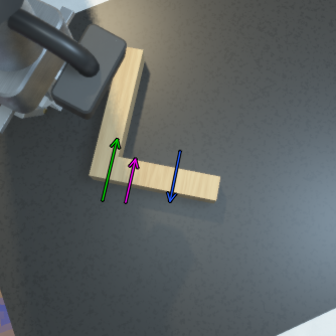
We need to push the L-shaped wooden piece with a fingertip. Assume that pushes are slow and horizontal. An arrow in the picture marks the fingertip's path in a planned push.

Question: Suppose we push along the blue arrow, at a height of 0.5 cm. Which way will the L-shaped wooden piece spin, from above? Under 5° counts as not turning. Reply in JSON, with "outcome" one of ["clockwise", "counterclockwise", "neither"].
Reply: {"outcome": "clockwise"}

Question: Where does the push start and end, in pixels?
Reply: From (180, 151) to (170, 201)
